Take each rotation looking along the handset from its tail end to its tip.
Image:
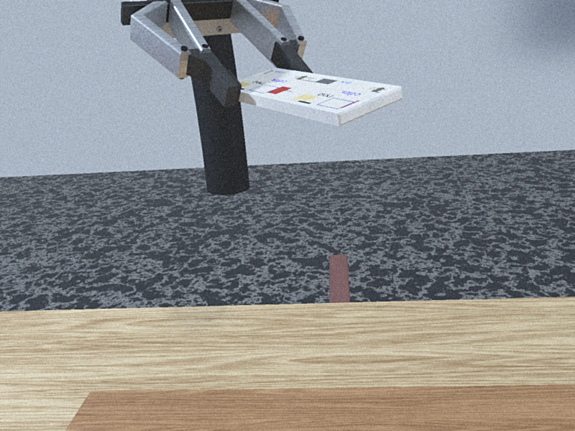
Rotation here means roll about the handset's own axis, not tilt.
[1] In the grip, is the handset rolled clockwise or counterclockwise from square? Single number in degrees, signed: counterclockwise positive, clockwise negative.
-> -10
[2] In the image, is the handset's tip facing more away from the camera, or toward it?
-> toward
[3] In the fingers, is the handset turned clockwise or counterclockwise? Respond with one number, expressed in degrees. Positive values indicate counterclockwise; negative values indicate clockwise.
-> -10
